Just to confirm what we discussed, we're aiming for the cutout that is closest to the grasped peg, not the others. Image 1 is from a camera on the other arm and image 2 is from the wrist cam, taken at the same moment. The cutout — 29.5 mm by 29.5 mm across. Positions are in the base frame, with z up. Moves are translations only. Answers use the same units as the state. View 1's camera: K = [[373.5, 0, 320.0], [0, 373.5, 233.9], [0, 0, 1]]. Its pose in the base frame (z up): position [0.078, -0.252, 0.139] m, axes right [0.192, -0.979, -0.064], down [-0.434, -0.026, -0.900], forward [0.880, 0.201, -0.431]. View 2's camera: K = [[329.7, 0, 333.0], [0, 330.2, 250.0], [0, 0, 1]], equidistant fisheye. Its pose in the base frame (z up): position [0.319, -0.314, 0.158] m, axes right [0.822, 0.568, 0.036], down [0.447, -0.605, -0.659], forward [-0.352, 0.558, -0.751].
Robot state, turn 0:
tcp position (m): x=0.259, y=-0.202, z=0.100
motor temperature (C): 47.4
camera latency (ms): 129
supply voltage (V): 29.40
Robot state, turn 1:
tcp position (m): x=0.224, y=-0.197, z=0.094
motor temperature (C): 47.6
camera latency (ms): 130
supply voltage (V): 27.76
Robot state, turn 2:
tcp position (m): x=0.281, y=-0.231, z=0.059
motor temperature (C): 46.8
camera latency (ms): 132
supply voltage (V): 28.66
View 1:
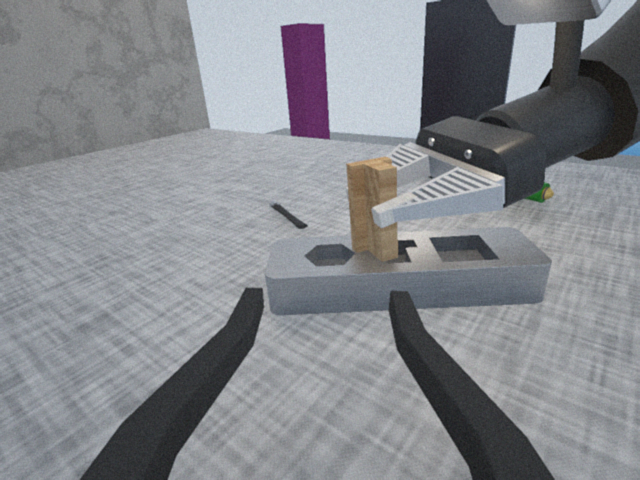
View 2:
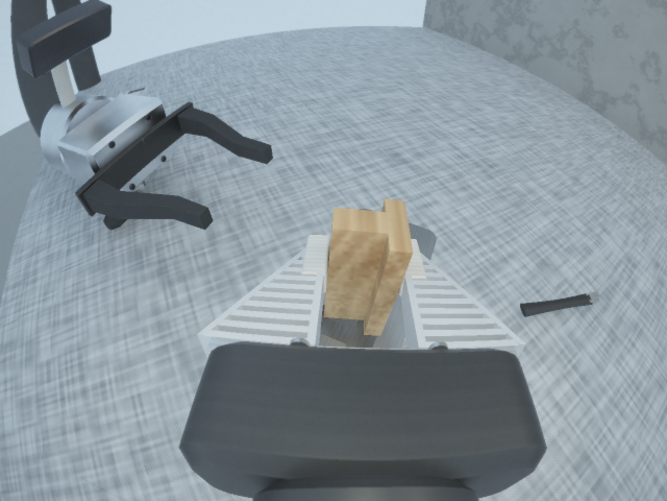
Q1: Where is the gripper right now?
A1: x=0.281, y=-0.231, z=0.059
